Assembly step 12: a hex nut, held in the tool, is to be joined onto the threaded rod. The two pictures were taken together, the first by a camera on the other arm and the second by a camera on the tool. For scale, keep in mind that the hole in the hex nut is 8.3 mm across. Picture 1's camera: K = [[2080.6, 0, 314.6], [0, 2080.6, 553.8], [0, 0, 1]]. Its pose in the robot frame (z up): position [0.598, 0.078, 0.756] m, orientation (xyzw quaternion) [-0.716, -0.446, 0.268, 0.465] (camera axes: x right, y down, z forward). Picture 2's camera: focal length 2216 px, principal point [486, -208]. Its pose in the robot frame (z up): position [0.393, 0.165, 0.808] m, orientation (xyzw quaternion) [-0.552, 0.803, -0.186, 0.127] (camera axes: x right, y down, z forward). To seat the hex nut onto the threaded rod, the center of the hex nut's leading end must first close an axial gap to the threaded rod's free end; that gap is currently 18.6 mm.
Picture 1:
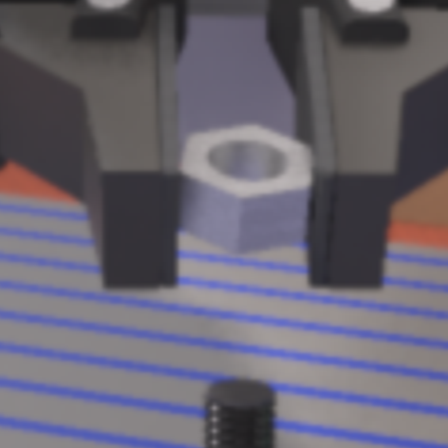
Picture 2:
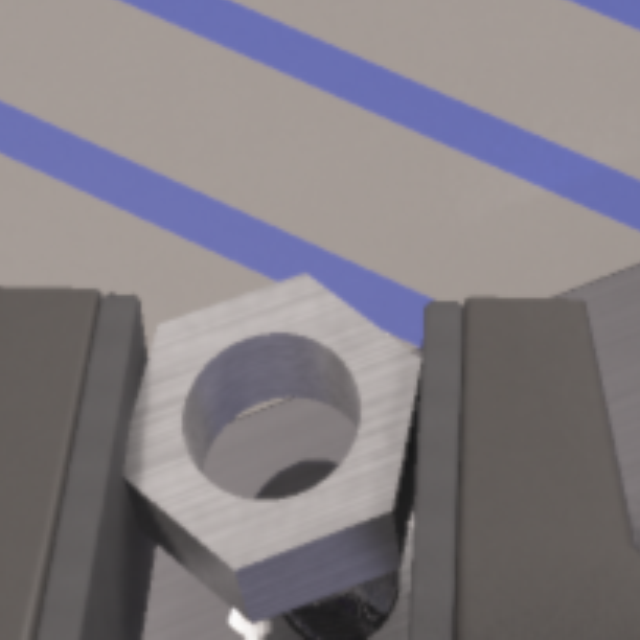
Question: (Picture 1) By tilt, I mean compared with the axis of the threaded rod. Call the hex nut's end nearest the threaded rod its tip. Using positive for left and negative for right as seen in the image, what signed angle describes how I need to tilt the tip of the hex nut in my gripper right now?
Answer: -3°

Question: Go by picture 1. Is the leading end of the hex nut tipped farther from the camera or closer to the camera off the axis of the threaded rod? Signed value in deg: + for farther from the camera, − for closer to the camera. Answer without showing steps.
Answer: 15

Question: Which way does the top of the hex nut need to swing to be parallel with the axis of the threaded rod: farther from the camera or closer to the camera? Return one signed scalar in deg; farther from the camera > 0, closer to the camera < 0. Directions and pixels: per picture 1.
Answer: 15
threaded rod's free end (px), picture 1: [240, 390]
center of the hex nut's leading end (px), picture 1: [243, 219]
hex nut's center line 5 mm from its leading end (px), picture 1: [247, 176]
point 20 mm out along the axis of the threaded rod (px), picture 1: [243, 205]
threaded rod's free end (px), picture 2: [313, 530]
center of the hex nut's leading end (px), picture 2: [286, 477]
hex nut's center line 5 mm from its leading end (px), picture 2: [275, 431]
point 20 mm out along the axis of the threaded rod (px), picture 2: [284, 472]
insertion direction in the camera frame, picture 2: [0.00, 0.44, 0.90]
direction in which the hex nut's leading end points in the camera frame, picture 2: [0.03, 0.66, 0.75]
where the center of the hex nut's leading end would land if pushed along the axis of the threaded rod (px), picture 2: [312, 530]
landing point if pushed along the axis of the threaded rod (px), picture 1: [240, 390]
